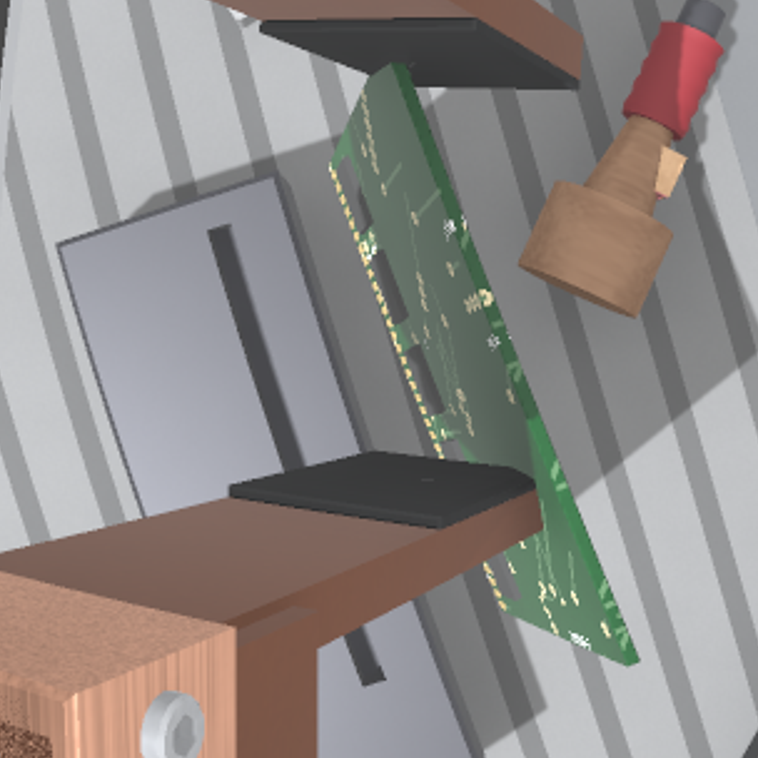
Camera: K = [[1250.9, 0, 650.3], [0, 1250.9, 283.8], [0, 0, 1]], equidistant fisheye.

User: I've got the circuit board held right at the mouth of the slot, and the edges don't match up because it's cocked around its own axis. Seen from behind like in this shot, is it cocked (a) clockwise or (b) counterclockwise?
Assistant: b

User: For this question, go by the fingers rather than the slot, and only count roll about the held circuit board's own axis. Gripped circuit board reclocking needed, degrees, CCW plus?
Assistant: -24°

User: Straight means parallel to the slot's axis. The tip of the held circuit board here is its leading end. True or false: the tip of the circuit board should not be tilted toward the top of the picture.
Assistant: False

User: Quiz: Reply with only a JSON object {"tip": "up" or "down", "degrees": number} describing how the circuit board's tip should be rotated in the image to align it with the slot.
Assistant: {"tip": "up", "degrees": 8}

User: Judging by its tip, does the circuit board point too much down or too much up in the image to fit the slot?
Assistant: down

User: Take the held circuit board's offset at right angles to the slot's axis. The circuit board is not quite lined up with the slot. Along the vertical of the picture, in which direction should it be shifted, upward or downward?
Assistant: Downward

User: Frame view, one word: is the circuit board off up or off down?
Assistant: up

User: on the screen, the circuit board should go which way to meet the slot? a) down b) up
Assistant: a

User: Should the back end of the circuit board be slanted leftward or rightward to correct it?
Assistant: It should be slanted leftward.

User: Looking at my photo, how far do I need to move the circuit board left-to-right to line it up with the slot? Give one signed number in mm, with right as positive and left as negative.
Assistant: -19.3 mm

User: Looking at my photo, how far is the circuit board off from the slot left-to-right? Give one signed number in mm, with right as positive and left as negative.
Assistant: +19.3 mm
